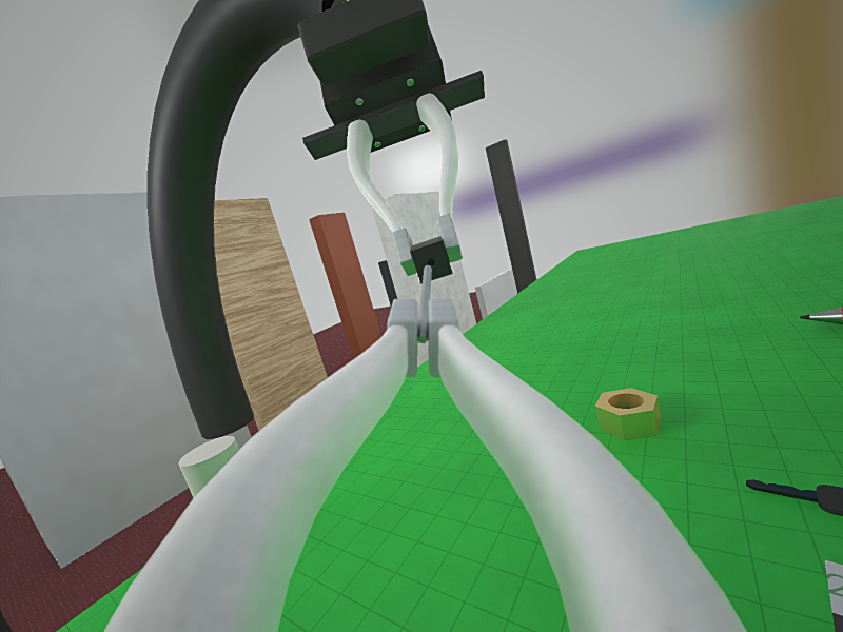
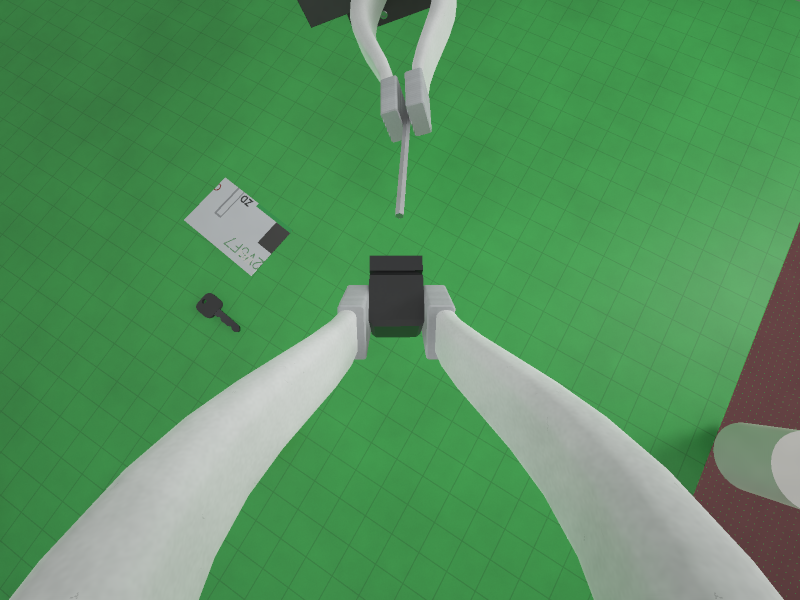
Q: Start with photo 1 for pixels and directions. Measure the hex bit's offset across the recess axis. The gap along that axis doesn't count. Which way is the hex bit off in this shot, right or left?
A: It's off to the left.
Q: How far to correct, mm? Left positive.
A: -1.9 mm
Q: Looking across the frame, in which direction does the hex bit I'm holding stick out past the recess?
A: To the left.
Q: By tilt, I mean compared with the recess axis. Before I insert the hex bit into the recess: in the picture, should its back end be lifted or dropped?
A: Lifted
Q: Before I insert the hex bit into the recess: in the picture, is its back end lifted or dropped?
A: Dropped
